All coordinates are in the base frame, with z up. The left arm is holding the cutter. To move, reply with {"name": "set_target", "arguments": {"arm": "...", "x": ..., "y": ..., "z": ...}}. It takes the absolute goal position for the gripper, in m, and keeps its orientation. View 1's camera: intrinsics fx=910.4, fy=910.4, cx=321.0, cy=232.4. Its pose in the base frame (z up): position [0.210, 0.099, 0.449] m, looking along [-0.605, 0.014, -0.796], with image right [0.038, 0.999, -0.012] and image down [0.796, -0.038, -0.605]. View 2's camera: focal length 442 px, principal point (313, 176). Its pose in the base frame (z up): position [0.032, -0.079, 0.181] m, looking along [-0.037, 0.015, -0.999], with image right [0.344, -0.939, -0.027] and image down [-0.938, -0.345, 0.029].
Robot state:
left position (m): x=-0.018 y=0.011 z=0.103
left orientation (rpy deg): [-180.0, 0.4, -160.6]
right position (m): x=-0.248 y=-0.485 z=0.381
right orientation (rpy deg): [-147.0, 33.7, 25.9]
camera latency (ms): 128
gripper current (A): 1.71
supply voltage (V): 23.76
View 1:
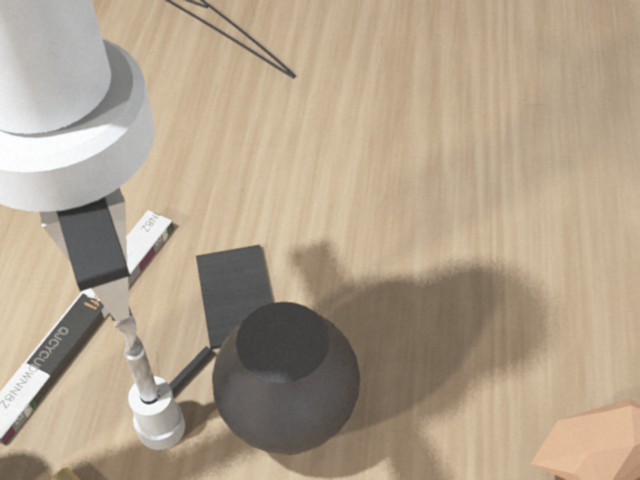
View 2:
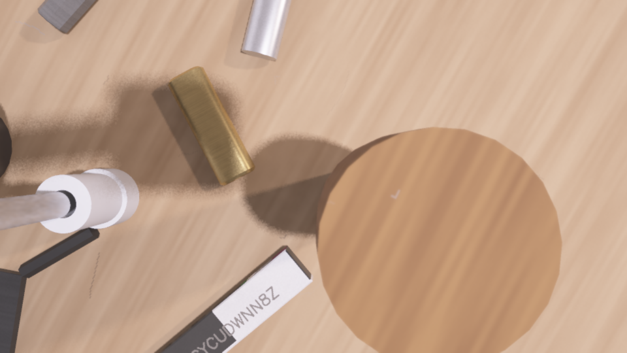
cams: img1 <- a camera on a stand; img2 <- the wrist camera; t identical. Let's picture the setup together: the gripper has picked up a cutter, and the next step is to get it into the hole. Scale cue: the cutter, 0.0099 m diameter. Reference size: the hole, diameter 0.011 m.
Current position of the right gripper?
x=-0.248 y=-0.485 z=0.381
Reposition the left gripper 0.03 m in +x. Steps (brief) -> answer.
Now at x=-0.018 y=0.011 z=0.103
Move by x=0.030 y=0.000 z=0.000
x: -0.018 + 0.030 = 0.012
y: 0.011 + 0.000 = 0.011
z: 0.103 + 0.000 = 0.103
Answer: {"name": "set_target", "arguments": {"arm": "left", "x": 0.012, "y": 0.011, "z": 0.103}}
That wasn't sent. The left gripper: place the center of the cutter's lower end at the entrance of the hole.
{"name": "set_target", "arguments": {"arm": "left", "x": -0.018, "y": 0.011, "z": 0.101}}
